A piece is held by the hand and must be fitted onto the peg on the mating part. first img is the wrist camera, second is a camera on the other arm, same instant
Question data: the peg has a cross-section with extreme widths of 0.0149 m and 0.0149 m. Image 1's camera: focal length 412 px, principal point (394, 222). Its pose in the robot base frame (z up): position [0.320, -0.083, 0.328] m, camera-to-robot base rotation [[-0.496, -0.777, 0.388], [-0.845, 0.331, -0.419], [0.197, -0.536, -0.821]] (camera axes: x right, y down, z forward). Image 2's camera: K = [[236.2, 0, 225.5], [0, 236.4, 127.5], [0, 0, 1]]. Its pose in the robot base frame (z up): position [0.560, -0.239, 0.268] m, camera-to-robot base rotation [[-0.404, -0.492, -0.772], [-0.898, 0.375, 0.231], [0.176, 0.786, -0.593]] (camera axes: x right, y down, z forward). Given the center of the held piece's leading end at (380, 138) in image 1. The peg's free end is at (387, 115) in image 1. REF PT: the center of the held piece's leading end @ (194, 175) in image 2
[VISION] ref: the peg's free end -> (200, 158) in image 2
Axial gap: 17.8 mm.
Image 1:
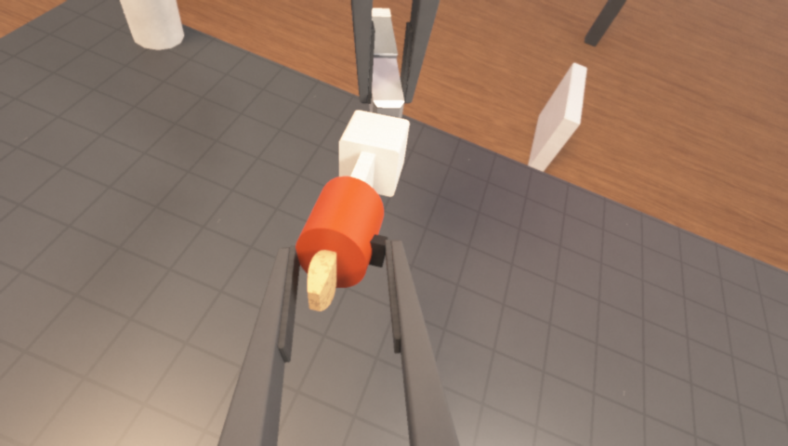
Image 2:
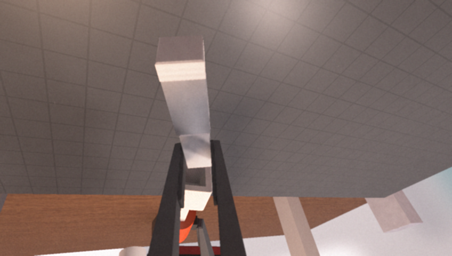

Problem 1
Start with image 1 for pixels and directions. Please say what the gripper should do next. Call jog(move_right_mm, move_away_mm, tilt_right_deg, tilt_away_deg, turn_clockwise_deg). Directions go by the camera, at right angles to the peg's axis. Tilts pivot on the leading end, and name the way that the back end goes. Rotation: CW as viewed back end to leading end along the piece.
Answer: jog(5.2, 3.7, 17, 14, 1)
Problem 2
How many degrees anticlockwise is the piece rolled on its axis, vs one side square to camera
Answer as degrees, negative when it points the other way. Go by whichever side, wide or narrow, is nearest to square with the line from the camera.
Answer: 14.0
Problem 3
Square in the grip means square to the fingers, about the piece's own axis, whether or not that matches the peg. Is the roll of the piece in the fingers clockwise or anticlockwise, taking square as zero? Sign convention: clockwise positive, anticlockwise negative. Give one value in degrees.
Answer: 6.1
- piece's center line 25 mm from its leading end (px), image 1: (366, 171)
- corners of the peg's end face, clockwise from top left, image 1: (377, 107), (400, 107), (397, 124), (376, 124)
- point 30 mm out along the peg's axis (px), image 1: (395, 162)
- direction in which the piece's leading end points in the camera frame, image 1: [0.20, -0.70, 0.69]
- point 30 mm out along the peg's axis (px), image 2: (204, 179)
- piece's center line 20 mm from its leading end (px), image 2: (188, 191)
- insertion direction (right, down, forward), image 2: [-0.01, -0.62, -0.79]
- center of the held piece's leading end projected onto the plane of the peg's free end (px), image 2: (191, 162)
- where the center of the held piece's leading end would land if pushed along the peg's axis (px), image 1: (376, 111)
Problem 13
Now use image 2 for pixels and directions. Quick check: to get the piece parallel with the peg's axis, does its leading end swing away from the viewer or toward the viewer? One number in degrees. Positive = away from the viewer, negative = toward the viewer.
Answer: -6.4
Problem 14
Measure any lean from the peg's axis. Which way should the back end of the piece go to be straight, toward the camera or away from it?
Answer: Away from the camera, by 6.4°.
